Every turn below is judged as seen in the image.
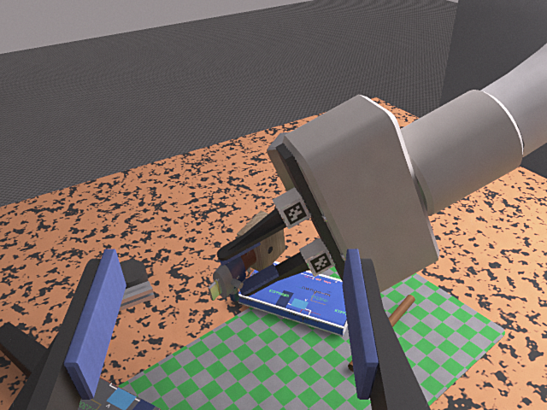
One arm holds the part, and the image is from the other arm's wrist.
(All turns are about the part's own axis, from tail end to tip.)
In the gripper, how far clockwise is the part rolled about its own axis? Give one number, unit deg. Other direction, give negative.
18
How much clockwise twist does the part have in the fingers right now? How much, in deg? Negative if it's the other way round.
18
